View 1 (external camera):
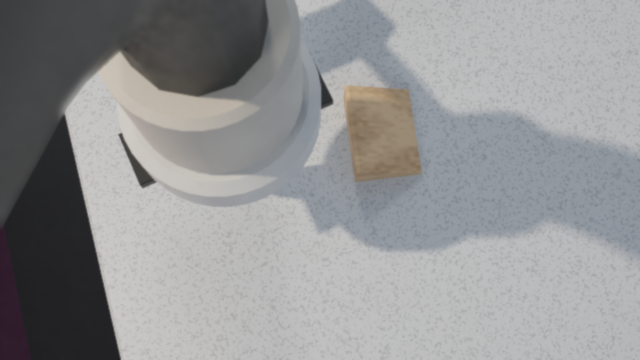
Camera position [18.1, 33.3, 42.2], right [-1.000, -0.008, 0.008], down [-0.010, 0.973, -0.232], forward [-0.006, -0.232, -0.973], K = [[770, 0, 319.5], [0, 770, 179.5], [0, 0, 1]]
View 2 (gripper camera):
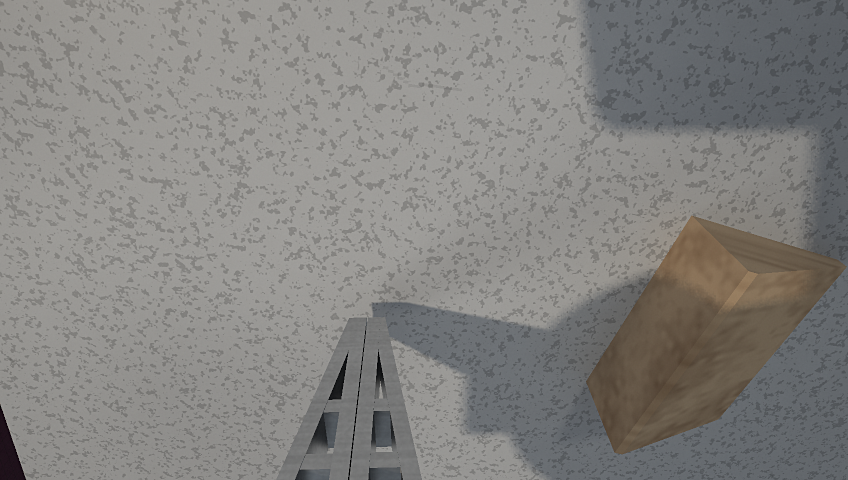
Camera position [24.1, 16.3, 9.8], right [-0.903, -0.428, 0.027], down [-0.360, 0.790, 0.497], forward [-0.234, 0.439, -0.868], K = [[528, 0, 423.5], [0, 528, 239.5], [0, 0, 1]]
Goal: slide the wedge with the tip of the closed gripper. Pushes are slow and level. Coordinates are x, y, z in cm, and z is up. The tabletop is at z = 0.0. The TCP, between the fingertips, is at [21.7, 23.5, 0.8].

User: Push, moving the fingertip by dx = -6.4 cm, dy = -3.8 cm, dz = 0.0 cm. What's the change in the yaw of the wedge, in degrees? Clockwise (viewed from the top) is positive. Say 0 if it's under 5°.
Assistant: 28
